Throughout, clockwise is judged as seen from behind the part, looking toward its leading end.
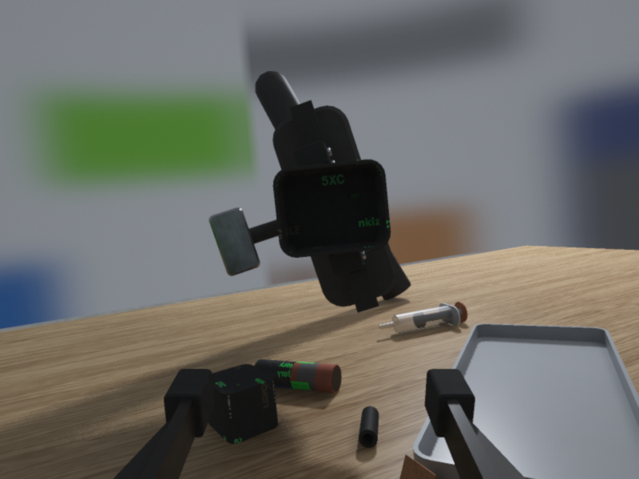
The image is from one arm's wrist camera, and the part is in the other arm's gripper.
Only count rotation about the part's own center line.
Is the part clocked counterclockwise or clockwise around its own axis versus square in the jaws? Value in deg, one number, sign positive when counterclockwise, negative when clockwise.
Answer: 13
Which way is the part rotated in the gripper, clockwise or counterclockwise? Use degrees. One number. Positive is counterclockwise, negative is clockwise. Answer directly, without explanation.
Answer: 13
